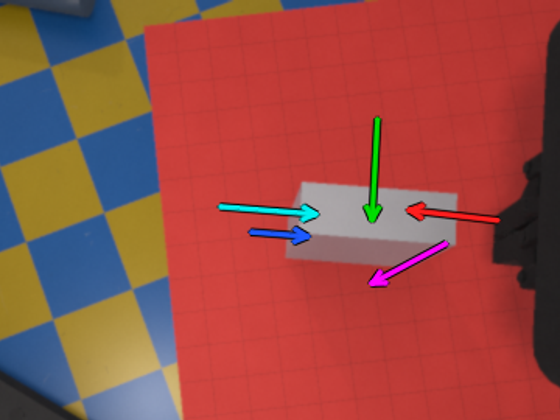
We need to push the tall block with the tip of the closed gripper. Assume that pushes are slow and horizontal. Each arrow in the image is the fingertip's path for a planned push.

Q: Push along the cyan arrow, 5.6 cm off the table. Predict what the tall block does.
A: It slides along with almost no turn.
